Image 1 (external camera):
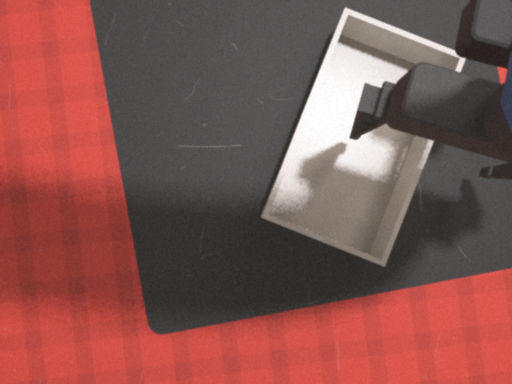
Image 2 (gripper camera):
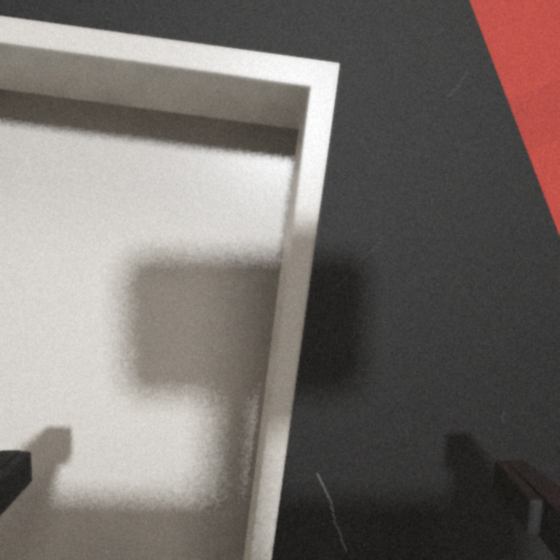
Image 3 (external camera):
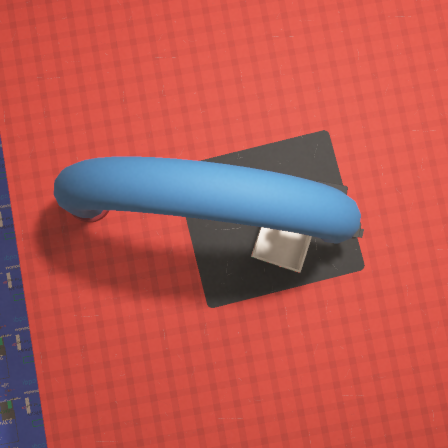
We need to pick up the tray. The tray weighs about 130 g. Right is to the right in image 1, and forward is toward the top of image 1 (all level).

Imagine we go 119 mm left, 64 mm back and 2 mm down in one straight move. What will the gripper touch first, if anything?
The tray
